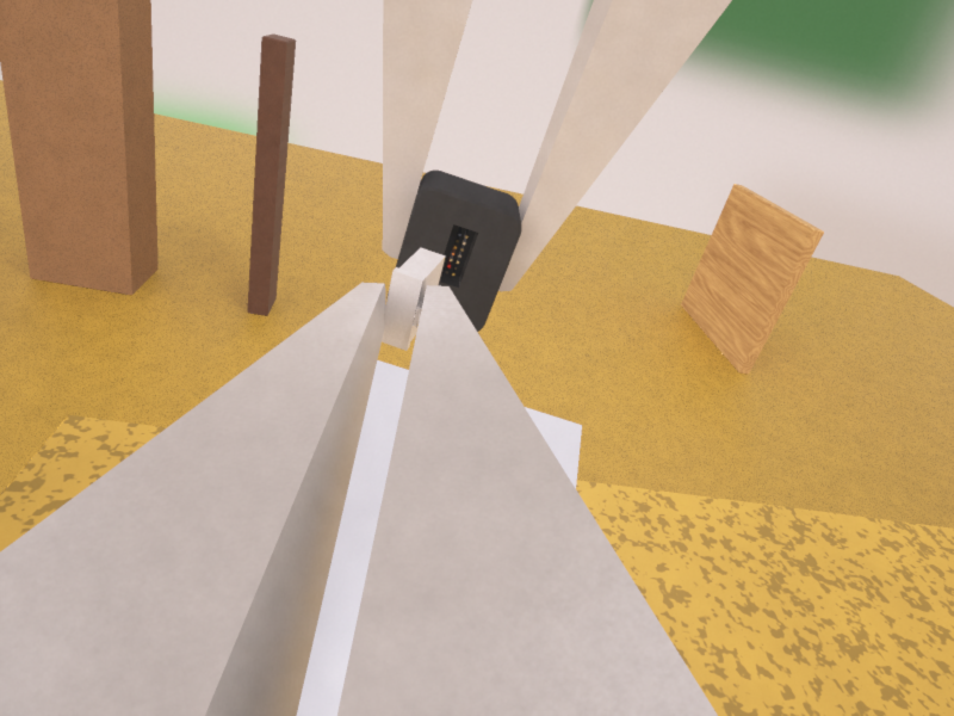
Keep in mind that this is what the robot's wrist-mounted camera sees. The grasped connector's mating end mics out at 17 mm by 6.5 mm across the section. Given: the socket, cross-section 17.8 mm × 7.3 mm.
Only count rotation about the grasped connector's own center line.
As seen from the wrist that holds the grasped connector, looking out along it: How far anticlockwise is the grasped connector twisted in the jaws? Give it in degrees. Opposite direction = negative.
-12

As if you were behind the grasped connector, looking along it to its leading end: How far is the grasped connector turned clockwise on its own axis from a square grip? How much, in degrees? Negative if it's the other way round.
+12
